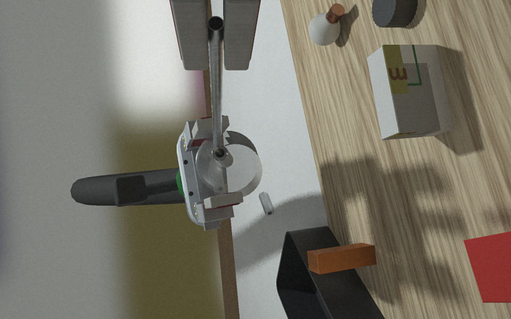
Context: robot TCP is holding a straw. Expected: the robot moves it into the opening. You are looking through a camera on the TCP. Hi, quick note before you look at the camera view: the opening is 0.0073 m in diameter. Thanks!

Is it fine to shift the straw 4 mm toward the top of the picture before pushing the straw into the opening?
Not yet. That move goes the wrong way. Swing the straw's tail end 9° left, pivoting on its tip. Shift the straw 4 mm toward the bottom of the picture. Then slide it straight in.
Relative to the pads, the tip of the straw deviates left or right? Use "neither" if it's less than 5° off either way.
neither
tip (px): (217, 144)
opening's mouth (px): (219, 152)
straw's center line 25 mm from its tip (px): (217, 134)
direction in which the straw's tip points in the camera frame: [-0.08, 0.22, 0.97]
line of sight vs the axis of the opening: 15°
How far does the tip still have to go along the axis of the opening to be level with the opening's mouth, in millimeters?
Hard to tell when looking along the axis: probably 5 to 37 mm. A look from the side would help.
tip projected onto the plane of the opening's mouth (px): (220, 147)
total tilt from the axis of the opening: 10°
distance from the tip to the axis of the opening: 4 mm
